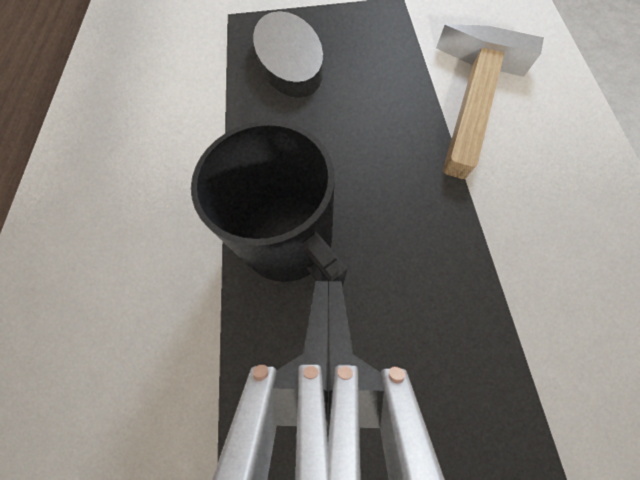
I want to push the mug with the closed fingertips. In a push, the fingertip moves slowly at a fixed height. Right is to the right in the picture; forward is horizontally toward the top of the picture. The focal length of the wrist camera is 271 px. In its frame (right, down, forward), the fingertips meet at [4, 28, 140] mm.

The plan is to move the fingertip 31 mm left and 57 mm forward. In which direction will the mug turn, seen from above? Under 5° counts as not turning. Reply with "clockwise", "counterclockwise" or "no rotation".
no rotation
